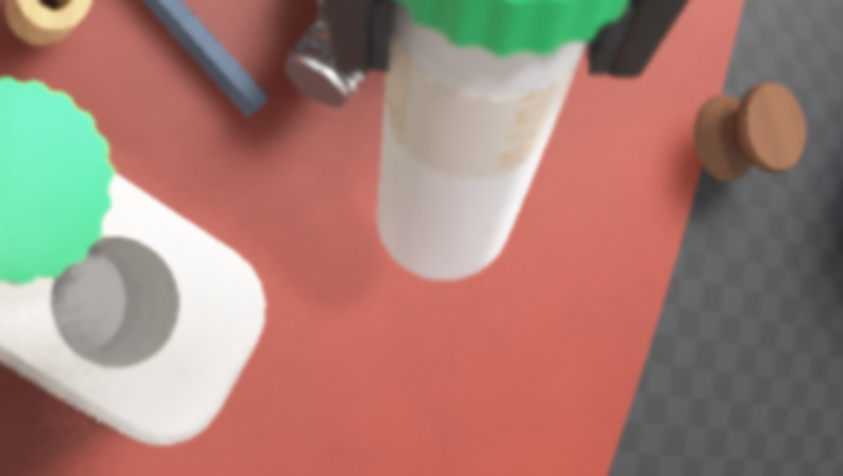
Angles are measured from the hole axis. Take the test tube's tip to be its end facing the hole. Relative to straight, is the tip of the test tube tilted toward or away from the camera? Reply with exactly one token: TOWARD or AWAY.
AWAY
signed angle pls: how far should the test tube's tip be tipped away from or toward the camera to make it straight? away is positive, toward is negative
-24°
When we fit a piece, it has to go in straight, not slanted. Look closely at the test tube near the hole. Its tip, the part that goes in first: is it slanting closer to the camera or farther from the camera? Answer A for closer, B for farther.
B
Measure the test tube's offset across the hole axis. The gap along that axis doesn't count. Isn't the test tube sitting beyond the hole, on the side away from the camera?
Yes
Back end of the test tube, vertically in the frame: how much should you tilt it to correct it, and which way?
17°, down
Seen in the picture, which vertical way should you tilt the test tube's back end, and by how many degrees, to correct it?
Down, 17°
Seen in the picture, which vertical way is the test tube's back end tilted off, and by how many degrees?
Up, 17°
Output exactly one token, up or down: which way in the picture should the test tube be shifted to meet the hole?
down
